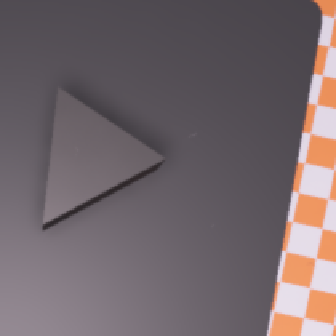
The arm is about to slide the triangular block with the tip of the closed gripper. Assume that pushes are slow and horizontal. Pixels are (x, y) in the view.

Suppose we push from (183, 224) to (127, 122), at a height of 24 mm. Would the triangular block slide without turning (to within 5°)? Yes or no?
No
